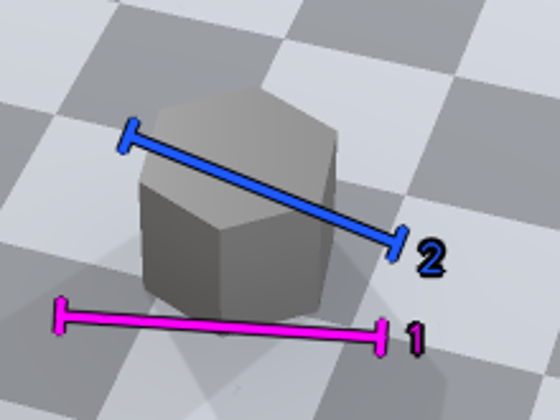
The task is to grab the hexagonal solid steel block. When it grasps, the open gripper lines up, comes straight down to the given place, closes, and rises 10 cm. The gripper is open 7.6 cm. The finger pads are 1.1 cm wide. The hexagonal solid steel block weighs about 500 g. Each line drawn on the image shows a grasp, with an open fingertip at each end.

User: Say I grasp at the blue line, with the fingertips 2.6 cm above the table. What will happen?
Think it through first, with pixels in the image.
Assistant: Open fingertips: (128, 135) and (397, 243)
Way in: clear.
The fingers overlap it by 1.2 cm from their tips.
Width at the pads: 4.8 cm
Once gripped, the pads press on it about 10° from head-on.
Weight: about 500 g
Center of mass: (239, 210), 0.4 cm horizontally from the middle of where it's gripped
The pads can hold that.
Answer: It's held firmly, and lifts cleanly.
